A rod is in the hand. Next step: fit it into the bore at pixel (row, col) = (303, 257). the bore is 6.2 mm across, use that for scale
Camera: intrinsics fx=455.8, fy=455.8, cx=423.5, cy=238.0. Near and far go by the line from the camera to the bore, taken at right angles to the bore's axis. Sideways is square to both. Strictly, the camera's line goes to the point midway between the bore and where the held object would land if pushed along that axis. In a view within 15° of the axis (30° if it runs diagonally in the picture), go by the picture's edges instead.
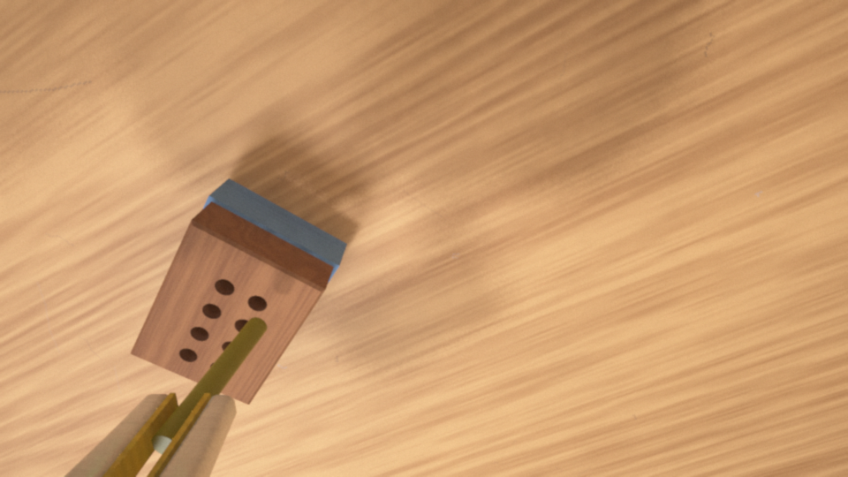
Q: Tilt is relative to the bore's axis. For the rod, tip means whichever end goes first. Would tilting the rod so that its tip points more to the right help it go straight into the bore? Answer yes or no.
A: no
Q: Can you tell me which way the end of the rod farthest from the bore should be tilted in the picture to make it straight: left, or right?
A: Right
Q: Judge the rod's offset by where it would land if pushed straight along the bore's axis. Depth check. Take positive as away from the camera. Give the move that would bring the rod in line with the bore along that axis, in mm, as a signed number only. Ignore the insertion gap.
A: +5.0
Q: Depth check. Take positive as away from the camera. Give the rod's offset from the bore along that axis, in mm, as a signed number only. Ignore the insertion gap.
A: -5.0
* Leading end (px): [257, 325]
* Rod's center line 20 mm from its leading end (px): [221, 371]
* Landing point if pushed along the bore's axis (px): [272, 297]
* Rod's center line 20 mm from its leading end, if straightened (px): [231, 375]
